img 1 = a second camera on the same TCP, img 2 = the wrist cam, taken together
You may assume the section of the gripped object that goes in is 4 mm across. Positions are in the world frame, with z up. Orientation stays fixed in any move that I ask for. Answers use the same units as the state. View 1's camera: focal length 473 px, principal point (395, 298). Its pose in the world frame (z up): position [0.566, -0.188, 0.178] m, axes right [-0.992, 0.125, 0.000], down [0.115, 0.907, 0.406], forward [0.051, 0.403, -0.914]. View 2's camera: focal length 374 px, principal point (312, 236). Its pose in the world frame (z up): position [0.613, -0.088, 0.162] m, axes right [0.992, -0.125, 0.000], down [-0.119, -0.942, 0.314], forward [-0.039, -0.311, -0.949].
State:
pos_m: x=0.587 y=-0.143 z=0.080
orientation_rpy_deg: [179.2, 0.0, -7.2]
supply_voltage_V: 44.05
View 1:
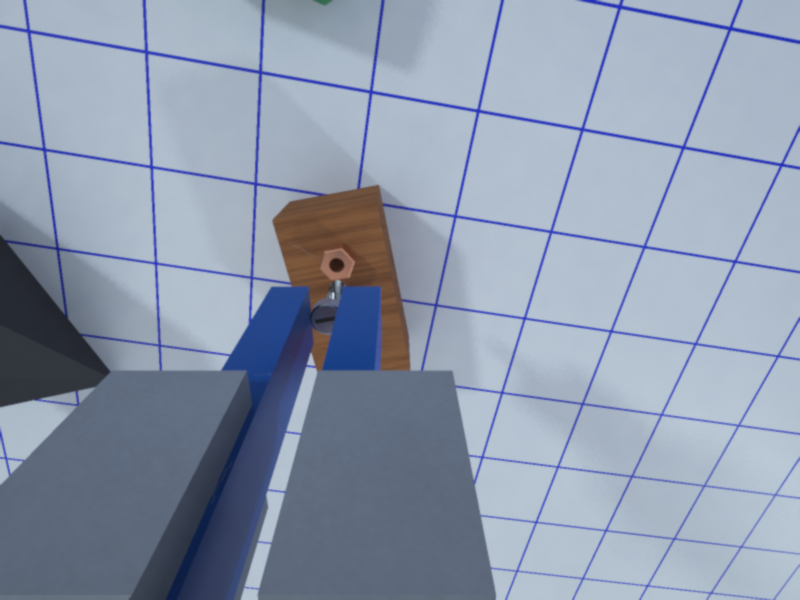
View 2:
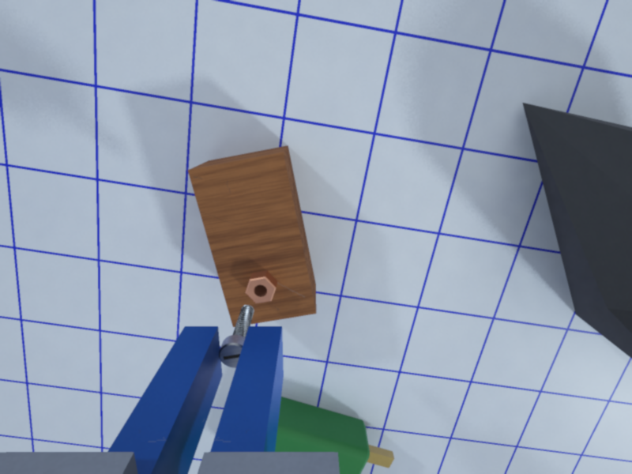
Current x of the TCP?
0.587
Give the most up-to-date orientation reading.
[179.2, 0.0, -7.2]
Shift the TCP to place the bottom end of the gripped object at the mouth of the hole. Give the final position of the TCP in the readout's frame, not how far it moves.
x=0.589 y=-0.144 z=0.066
